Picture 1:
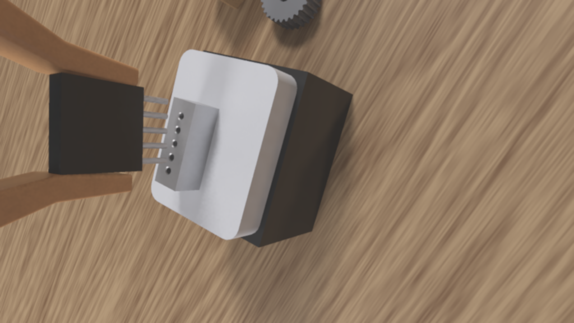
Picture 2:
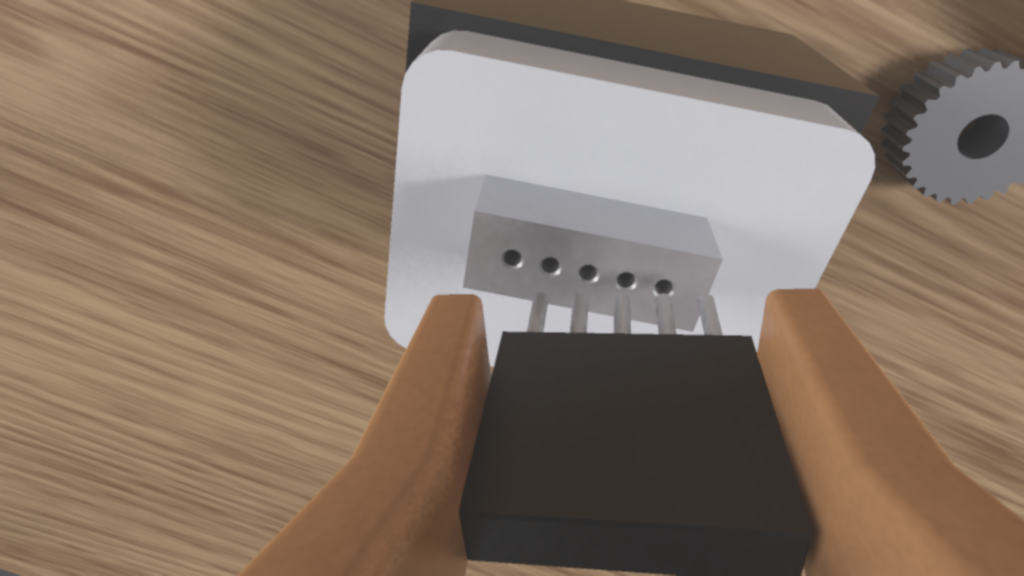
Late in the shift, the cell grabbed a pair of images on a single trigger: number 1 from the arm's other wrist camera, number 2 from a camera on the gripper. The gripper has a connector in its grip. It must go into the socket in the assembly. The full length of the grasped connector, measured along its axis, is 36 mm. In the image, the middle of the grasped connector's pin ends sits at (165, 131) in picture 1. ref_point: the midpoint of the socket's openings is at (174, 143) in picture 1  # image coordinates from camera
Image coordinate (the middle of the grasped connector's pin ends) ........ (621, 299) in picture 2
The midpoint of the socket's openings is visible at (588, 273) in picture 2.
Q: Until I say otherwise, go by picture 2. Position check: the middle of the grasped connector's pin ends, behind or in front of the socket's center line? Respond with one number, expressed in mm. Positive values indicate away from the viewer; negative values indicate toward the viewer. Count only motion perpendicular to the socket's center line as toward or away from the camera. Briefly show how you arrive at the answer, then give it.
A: Picture 2: tip at (621, 299), socket at (588, 273)
Picture 1: tip at (165, 131), socket at (174, 143)
Let g be the gap along the axis, d the offset away from picture 2's camera, and s the offset to the right in picture 2
s ≈ 4.0 mm
In picture 2 it looks 3.4 mm out along the axis: 0.52 g + 0.86 d - 0.04 s = 3.4
In picture 1 it looks 3.1 mm out along the axis: 0.76 g - 0.65 d + 0.05 s = 3.1
Solving: g = 4.8 mm, d = 1.2 mm
=> 1.2
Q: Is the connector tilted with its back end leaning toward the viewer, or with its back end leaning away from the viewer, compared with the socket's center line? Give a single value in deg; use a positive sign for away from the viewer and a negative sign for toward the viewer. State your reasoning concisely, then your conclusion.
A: If it were straight, the connector would be seen about 34° from end-on
It's seen about 33° from end-on
Its back end leans 34 - 33 = 1° toward the viewer, so its tip points away from the viewer
=> -1
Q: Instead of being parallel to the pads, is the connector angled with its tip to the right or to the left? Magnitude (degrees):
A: 3° right
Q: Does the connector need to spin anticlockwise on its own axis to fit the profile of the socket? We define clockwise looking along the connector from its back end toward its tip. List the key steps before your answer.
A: Across its tip, its midline runs from (533, 299) to (713, 300)
Matched to the socket, that would run from (534, 281) to (709, 319)
So it's rolled about 14° anticlockwise
=> No
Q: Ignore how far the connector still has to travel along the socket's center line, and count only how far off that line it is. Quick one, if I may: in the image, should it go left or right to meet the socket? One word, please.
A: left
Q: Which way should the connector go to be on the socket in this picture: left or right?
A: left
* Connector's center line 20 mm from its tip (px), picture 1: (111, 127)
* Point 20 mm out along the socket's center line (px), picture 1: (123, 139)
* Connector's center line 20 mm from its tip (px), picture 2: (624, 410)
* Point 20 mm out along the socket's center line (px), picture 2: (590, 372)
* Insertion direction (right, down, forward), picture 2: [0.09, -0.53, 0.84]
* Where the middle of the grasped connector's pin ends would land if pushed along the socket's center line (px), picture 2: (619, 279)
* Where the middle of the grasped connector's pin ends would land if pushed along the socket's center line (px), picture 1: (176, 132)
